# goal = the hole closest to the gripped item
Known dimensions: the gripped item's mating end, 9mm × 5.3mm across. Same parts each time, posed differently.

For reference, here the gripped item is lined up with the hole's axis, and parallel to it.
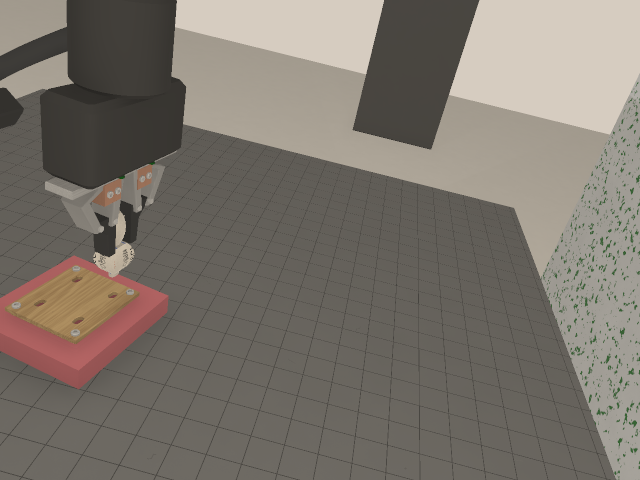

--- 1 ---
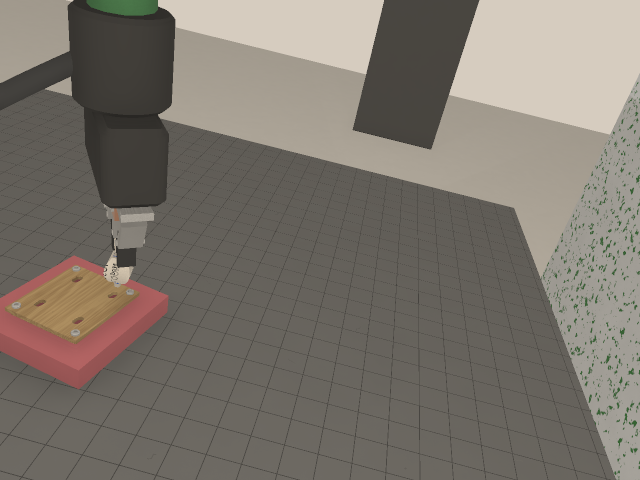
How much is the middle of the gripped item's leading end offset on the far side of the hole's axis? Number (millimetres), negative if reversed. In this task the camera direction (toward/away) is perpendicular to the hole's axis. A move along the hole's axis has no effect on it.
+4

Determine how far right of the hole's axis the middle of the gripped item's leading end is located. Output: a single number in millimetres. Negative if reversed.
+3

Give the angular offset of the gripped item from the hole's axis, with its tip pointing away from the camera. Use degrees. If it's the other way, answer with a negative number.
-1

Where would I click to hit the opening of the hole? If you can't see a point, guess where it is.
(113, 294)

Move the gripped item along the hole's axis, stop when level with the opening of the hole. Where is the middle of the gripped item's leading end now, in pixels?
(117, 291)

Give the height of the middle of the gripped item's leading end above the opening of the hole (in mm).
7 mm
